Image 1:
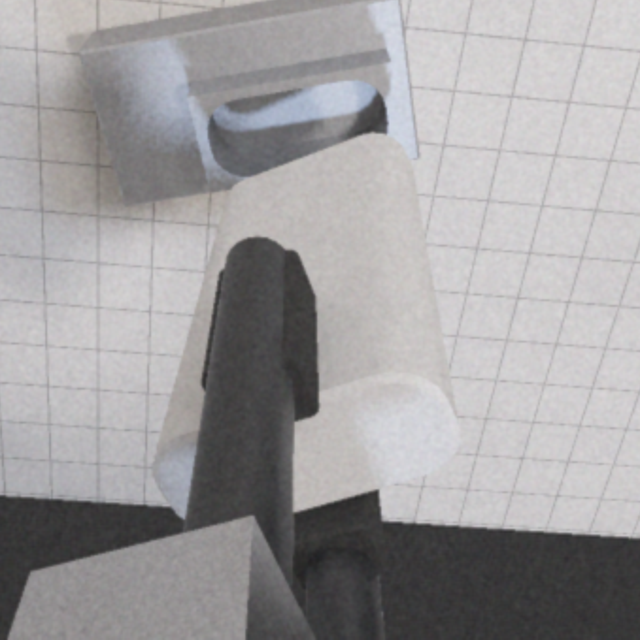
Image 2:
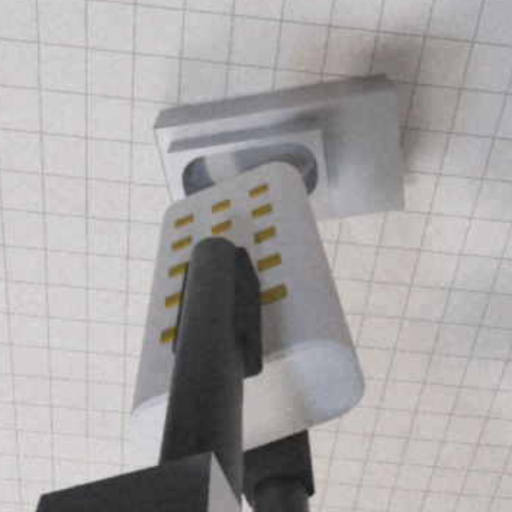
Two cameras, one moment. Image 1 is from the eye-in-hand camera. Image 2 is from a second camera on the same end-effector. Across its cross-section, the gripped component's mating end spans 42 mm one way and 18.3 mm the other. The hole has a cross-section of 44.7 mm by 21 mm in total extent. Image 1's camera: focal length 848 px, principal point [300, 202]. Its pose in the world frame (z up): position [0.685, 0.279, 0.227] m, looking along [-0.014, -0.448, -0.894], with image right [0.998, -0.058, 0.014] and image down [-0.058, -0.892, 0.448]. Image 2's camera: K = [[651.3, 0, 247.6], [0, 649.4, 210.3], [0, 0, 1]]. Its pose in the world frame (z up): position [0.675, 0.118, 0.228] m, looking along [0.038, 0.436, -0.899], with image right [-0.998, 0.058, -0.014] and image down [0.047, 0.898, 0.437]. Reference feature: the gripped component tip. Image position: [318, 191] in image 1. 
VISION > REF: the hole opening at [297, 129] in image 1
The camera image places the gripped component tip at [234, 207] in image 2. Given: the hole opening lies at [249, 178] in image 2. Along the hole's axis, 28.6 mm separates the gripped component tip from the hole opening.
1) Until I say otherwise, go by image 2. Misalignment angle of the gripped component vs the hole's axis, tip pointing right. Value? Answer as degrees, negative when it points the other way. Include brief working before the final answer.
Tip at [234, 207]
50 mm back along its center line: [240, 306]
If it were straight, that would be at [226, 307]
The difference has a component of 13.4 px right
At about 4.6 px/mm, that's 13.4 / 4.6 = 2.9 mm
Its rear end leans asin(2.9 / 50) = 3° that way, so its tip points left
Answer: -3

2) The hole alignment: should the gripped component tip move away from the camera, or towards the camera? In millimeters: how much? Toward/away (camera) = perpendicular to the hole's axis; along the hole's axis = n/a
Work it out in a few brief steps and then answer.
Image 2: tip at [234, 207], hole at [249, 178]
Image 1: tip at [318, 191], hole at [297, 129]
Let g be the gap along the axis, d the offset away from image 2's camera, and s the offset to the right in image 2
s ≈ -4.3 mm
In image 2 it looks 8.4 mm out along the axis: 0.39 g + 0.92 d + 0.02 s = 8.4
In image 1 it looks 13.6 mm out along the axis: 0.37 g - 0.93 d - 0.07 s = 13.6
Solving: g = 28.6 mm, d = -2.9 mm
Answer: away, 2.9 mm

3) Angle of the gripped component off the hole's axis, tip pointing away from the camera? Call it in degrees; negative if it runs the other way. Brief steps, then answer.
If it were straight, the gripped component would be seen about 26° from end-on
It's seen about 26° from end-on
Its rear end leans 26 - 26 = 0°
Answer: 0

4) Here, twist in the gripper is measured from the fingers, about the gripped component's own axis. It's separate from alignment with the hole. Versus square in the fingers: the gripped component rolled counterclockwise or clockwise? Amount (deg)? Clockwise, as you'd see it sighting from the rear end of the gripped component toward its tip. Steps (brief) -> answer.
Across its tip, its midline runs from [171, 233] to [299, 181]
Square in the fingers, that would run from [169, 229] to [301, 185]
So it's rolled about 4° counterclockwise
Answer: counterclockwise, 4°

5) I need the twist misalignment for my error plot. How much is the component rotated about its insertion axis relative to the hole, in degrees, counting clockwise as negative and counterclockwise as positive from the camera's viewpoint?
14°

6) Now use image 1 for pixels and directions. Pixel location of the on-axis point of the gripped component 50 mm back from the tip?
[310, 322]

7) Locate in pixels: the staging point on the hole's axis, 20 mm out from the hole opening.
[298, 162]

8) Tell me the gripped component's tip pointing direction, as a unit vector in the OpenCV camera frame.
[0.04, -0.45, 0.89]

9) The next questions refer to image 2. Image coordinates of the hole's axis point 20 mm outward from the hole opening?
[249, 205]

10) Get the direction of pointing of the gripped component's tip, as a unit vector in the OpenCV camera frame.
[-0.04, -0.44, 0.90]

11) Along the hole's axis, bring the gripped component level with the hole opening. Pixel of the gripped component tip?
[237, 169]

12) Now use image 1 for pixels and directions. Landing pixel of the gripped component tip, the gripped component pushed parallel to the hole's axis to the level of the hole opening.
[314, 141]
